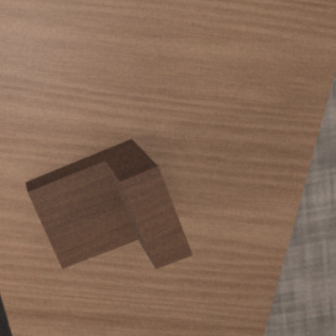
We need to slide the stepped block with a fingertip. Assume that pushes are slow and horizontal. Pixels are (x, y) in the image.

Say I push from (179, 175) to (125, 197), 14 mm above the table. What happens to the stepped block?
It slides along with almost no turn.
